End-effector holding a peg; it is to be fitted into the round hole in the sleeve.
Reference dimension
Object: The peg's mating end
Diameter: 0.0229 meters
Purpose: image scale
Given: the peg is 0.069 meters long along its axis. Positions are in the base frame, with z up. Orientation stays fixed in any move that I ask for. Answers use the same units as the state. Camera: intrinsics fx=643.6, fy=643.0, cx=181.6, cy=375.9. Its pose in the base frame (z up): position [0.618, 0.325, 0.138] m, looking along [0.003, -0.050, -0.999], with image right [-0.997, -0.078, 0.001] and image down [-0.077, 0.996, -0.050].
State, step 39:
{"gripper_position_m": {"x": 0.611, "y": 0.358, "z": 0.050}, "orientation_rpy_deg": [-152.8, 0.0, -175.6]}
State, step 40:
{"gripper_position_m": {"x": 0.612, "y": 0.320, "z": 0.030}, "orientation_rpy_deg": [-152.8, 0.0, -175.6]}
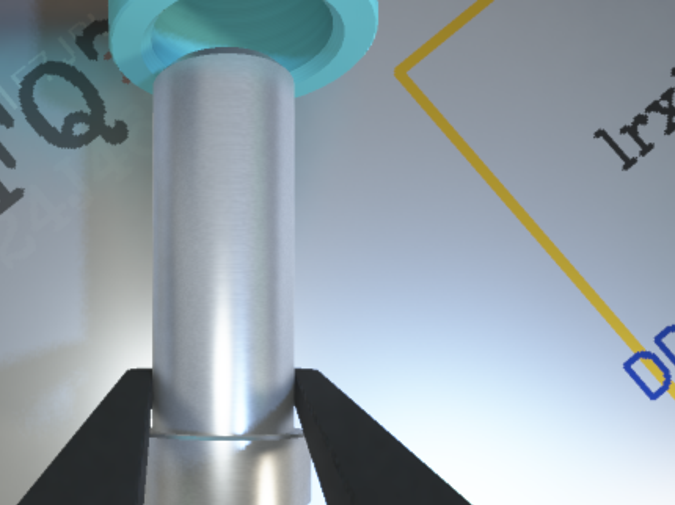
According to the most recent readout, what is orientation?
[-152.8, 0.0, -175.6]

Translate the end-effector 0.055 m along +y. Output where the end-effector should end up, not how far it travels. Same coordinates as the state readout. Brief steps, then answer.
Now at {"x": 0.612, "y": 0.320, "z": 0.030}
Move by {"x": 0.000, "y": 0.055, "z": 0.000}
x: 0.612 + 0.000 = 0.612
y: 0.320 + 0.055 = 0.375
z: 0.030 + 0.000 = 0.030
Answer: {"x": 0.612, "y": 0.375, "z": 0.030}

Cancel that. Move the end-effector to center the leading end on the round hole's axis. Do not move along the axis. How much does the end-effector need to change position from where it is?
{"x": -0.003, "y": 0.000, "z": 0.005}
